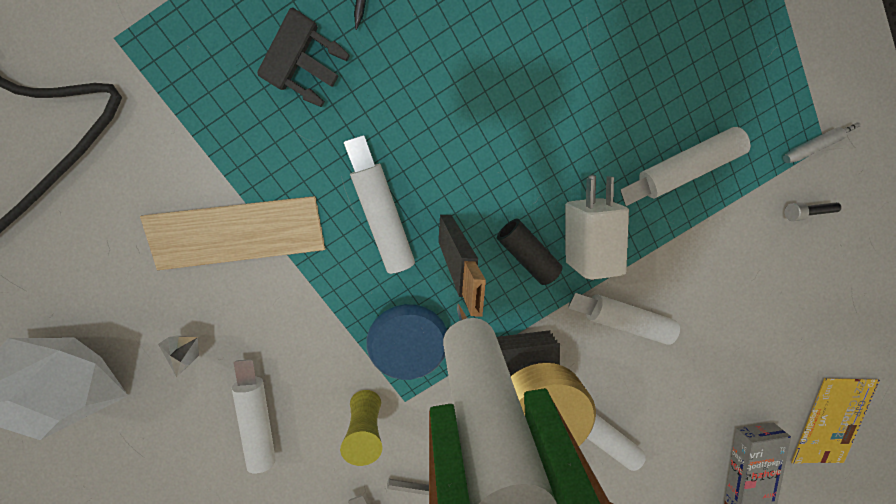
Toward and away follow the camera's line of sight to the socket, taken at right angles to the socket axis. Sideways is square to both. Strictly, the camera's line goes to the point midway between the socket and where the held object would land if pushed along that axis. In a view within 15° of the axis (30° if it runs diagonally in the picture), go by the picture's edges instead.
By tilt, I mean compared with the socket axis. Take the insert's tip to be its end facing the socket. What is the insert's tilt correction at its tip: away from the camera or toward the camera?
The tip needs 4° away from the camera.
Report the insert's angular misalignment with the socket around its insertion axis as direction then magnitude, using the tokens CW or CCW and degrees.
CCW 33
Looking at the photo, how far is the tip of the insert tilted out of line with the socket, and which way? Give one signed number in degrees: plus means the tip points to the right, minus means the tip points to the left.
3°
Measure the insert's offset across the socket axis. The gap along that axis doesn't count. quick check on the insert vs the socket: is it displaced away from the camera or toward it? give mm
away from the camera, 0.8 mm
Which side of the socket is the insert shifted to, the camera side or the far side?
The far side, 0.8 mm.
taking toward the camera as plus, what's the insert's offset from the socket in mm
-0.8 mm
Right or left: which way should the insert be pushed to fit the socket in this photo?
It should be pushed to the right.
